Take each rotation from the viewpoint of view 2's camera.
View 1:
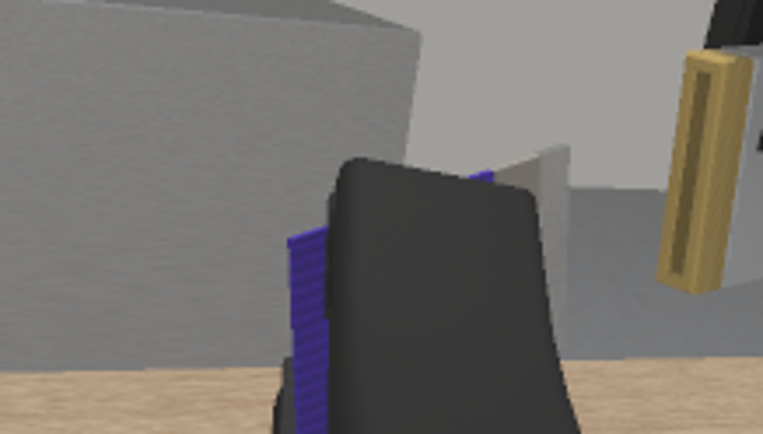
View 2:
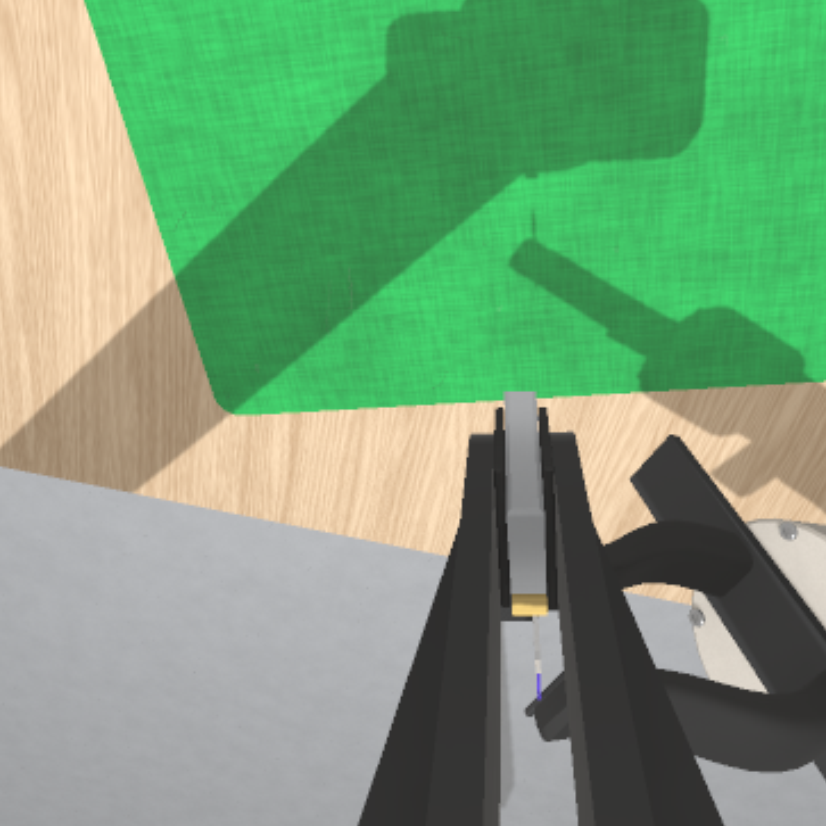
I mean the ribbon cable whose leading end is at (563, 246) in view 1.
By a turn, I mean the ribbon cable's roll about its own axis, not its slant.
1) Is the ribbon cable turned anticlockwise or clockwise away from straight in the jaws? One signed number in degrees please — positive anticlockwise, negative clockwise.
-22
